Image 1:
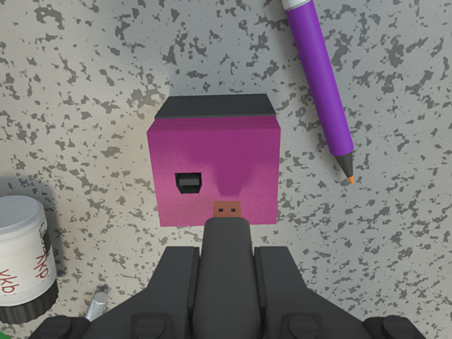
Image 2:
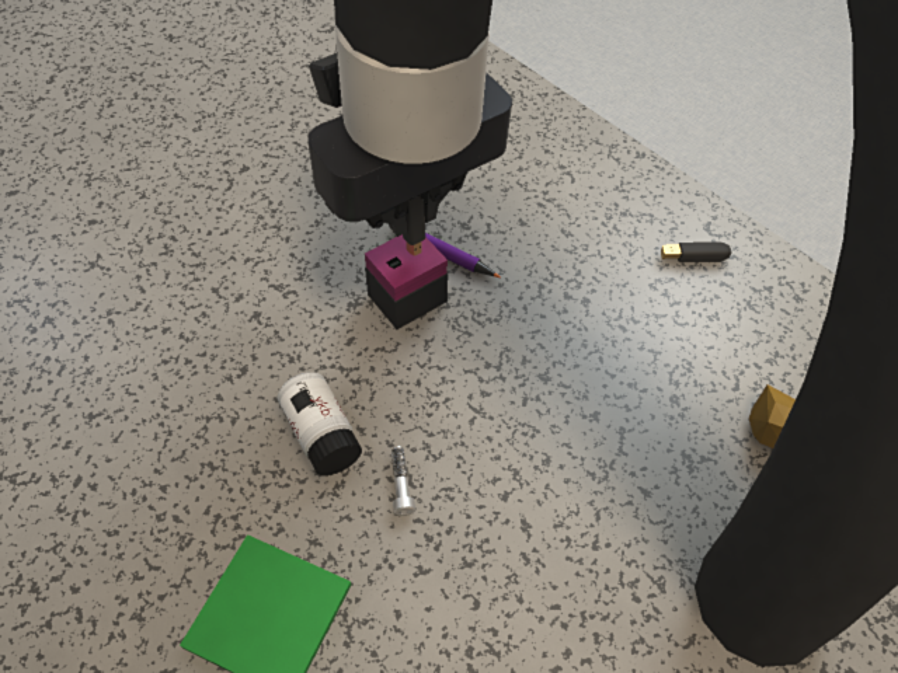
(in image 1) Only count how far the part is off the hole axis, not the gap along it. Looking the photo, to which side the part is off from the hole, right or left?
Right

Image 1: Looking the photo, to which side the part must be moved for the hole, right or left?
Left

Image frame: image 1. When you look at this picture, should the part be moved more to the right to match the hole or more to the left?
left

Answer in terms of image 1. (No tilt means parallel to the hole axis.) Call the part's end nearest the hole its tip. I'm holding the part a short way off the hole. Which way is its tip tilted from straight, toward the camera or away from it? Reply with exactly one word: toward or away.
away

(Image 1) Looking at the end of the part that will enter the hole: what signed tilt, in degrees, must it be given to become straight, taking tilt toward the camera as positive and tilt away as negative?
3°

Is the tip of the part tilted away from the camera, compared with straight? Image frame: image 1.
Yes

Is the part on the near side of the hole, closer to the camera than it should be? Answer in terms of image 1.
No

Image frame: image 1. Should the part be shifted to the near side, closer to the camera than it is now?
Yes

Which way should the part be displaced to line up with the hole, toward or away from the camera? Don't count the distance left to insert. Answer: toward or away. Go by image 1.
toward
